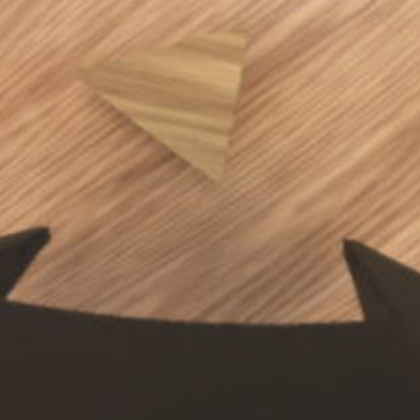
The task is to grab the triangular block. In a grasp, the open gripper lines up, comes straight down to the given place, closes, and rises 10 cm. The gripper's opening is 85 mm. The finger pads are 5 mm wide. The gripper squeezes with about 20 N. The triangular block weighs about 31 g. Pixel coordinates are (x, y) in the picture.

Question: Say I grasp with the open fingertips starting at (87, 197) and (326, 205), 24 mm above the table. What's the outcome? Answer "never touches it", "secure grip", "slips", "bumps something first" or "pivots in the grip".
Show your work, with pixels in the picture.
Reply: Way in: clear.
Between the pads: nothing. They close 9 mm to the side of it.
Answer: never touches it
